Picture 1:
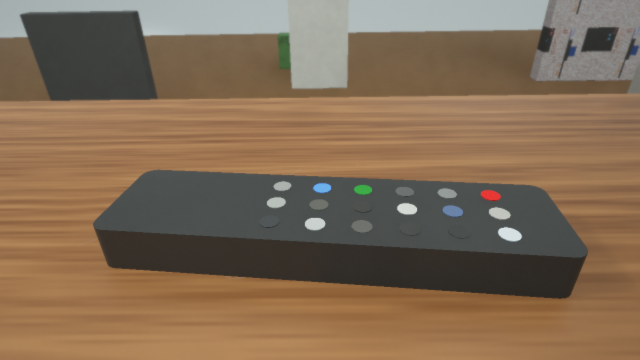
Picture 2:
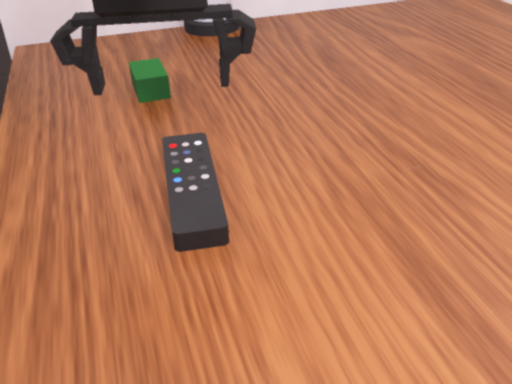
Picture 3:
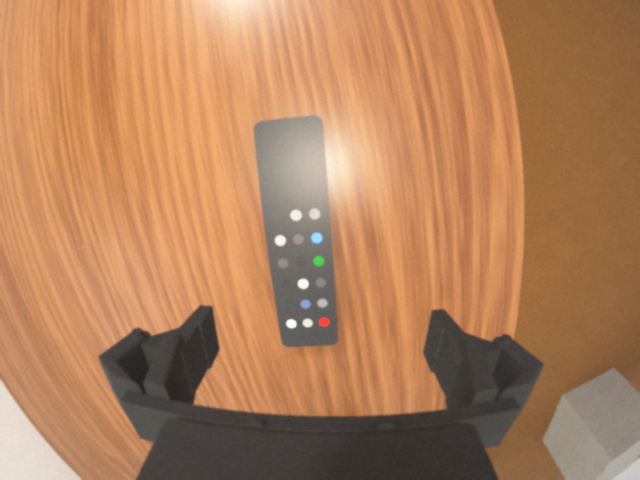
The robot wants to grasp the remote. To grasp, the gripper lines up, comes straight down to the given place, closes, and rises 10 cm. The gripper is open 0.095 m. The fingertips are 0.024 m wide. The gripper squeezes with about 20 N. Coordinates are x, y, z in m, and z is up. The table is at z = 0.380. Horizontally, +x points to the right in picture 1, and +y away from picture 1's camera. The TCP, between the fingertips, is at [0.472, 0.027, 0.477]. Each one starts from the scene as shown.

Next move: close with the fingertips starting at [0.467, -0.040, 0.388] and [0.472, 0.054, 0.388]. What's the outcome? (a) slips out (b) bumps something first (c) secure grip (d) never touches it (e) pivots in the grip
c

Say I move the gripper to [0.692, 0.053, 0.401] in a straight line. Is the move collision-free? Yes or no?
No

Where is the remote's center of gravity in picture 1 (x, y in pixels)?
[329, 224]

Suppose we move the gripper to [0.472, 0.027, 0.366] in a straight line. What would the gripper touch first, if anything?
The table

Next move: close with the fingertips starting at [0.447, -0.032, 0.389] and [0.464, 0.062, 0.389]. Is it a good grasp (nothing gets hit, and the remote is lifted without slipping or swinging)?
Yes.

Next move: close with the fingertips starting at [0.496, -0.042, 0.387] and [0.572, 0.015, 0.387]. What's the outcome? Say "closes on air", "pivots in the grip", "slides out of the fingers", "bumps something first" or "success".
slides out of the fingers

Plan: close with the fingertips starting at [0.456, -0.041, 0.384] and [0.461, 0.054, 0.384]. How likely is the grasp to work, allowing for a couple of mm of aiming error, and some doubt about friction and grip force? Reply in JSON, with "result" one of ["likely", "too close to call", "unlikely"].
{"result": "likely"}

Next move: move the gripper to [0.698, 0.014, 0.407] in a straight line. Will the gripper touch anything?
No.

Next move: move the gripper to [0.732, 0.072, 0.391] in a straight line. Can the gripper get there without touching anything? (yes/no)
no

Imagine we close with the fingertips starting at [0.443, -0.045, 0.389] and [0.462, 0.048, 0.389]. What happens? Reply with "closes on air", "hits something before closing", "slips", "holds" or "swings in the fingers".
holds

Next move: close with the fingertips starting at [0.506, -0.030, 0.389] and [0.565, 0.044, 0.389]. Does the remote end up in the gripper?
No.

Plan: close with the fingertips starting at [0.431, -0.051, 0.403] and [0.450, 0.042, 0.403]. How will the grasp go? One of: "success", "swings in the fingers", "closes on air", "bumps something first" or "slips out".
closes on air

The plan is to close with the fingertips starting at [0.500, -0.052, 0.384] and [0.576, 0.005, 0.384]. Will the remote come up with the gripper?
No

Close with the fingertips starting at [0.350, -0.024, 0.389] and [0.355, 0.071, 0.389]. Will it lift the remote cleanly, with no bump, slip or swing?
No.

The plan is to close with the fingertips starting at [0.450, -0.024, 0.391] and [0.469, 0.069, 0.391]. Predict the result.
It's held firmly, and lifts cleanly.

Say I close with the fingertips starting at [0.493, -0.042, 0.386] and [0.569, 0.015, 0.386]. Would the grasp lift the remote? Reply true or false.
false

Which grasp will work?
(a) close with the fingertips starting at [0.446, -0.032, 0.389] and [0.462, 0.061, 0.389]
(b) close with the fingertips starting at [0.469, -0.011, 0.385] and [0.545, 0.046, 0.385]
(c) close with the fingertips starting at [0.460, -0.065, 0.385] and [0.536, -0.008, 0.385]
(a)
